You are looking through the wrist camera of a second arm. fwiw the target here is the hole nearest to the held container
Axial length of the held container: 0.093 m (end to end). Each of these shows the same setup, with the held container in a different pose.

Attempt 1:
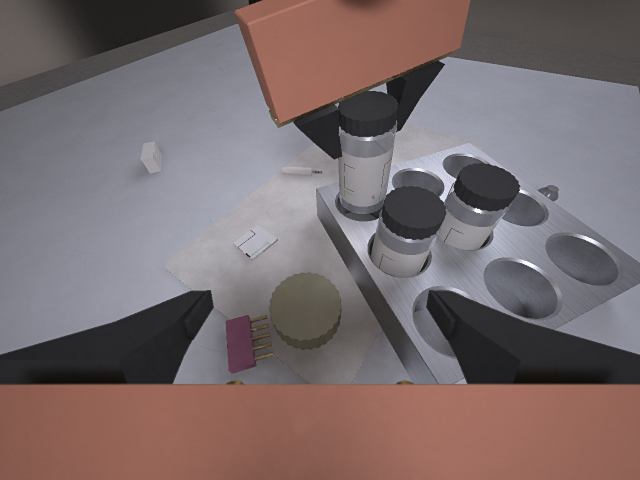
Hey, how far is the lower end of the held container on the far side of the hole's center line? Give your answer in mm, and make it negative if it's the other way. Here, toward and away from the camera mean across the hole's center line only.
0.1

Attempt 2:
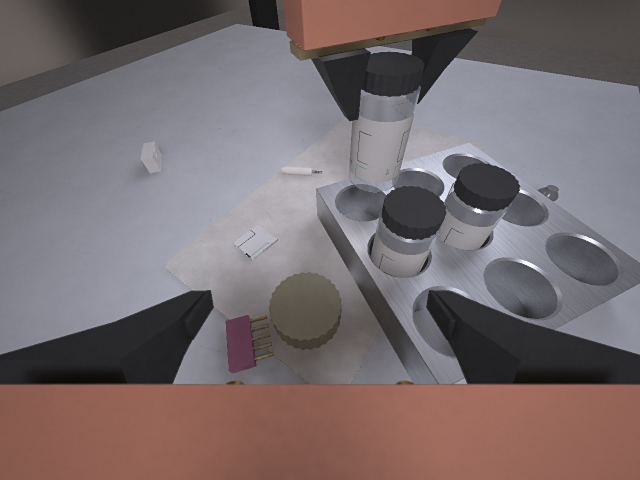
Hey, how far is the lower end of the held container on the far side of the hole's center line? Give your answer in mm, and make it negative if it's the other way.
4.0

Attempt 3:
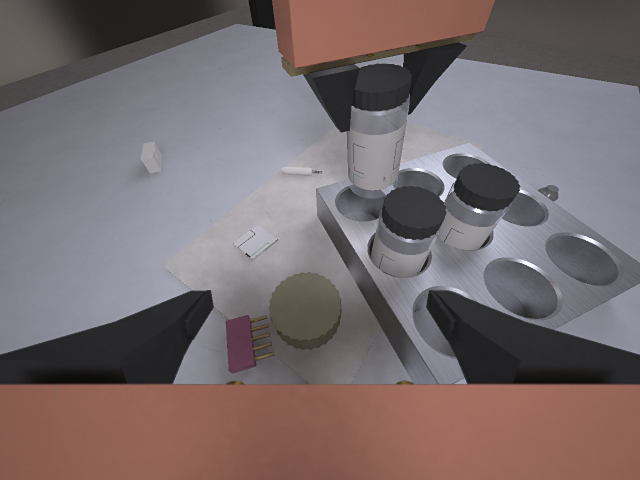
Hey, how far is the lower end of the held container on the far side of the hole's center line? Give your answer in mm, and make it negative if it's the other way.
4.0

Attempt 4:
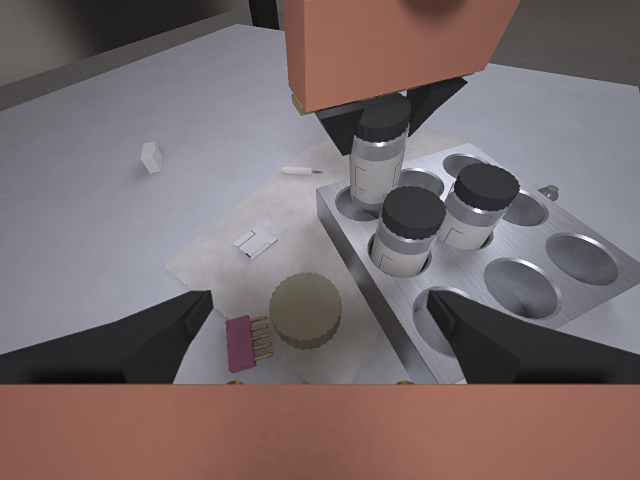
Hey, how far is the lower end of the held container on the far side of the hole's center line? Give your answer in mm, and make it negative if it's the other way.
8.0

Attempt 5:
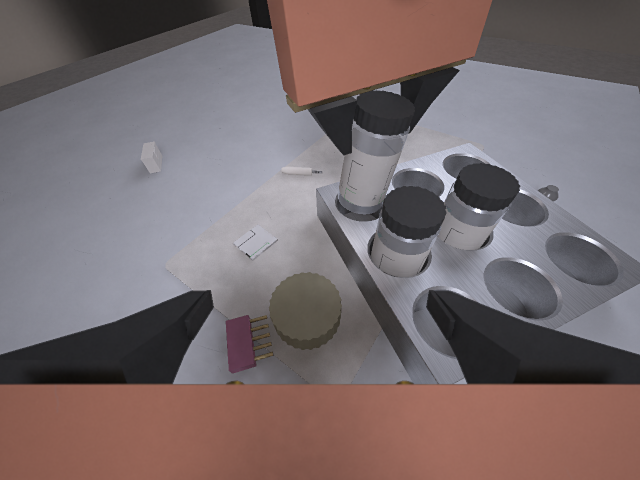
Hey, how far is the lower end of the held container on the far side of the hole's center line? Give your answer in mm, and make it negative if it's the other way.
-1.3
